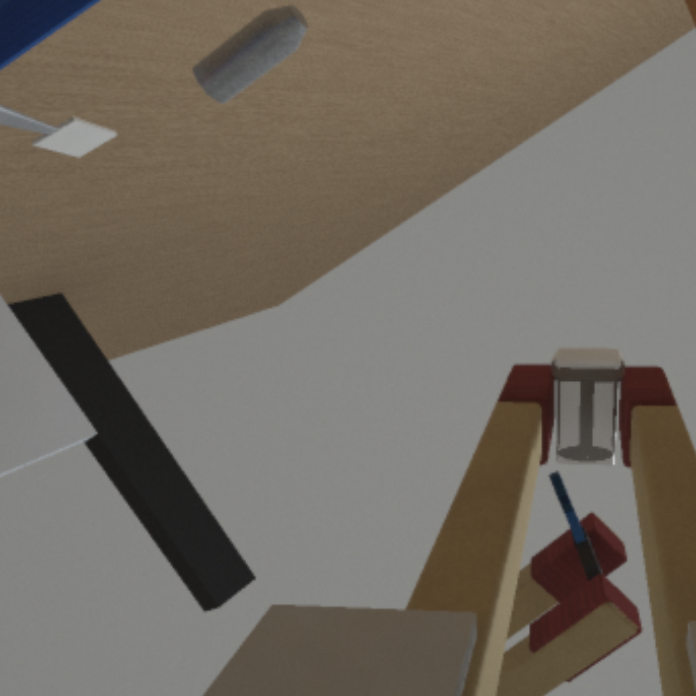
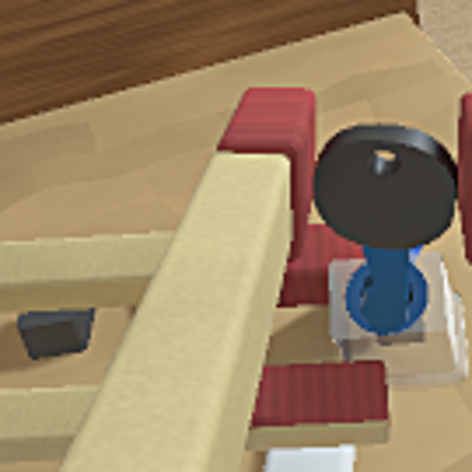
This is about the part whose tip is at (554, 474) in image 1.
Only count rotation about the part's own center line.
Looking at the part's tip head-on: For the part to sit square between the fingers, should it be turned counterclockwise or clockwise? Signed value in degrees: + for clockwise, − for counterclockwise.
6
